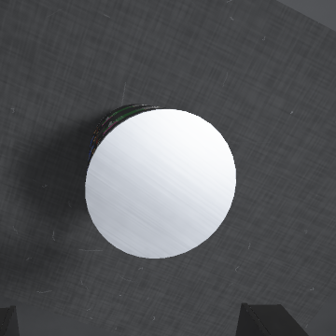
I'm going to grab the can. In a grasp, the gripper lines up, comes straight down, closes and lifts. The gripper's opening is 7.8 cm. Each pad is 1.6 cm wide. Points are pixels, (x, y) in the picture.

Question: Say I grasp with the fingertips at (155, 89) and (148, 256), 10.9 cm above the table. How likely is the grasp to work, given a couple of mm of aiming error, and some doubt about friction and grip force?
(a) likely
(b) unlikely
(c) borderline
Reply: a
